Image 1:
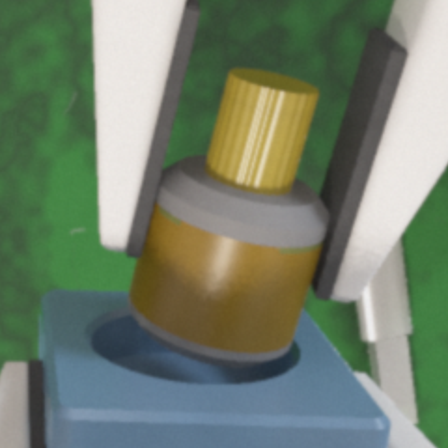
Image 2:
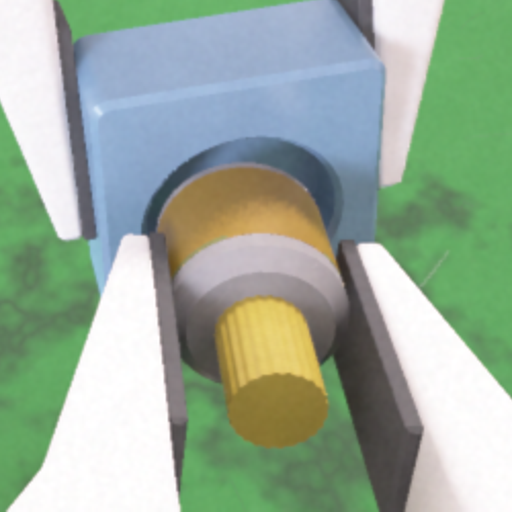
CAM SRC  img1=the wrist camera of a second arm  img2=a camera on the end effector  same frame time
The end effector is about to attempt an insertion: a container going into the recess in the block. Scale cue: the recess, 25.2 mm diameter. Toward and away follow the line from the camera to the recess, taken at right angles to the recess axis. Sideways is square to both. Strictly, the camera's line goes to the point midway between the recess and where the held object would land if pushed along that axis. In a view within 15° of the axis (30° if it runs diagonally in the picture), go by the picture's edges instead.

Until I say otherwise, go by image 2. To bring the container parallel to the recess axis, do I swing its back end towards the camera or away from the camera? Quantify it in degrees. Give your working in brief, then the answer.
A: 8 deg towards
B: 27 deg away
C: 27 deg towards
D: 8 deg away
Leading end at x=236, y=222
30 mm back along its center line: x=274, y=392
If it were straight, that would be at x=315, y=408
The difference has a component of 26.1 px towards the camera
At about 6.29 px/mm, that's 26.1 / 6.29 = 4.1 mm
Its back end leans asin(4.1 / 30) = 8° that way, so its leading end points away from the camera
=> D
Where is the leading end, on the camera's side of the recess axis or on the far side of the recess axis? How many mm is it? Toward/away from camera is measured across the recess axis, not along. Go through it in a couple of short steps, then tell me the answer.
Image 2: leading end at x=236, y=222, recess at x=242, y=221
Image 1: leading end at x=204, y=333, recess at x=191, y=340
Let g be the gap along the axis, d the offset away from image 2's camera, and s the offset to the right in image 2
s ≈ -0.8 mm
In image 2 it looks -0.2 mm out along the axis: 0.69 g + 0.72 d = -0.2
In image 1 it looks 1.1 mm out along the axis: 0.93 g + 0.32 d - 0.17 s = 1.1
Solving: g = 1.7 mm, d = -1.9 mm
=> camera's side, 1.9 mm
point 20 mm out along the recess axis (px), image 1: x=203, y=186
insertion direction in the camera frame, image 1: [-0.03, 0.97, 0.25]
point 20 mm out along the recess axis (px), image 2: x=292, y=335
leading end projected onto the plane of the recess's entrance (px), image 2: x=232, y=213
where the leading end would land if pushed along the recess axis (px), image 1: x=203, y=345
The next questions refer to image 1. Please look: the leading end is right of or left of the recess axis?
right
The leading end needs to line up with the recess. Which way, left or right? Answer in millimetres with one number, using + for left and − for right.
1.6
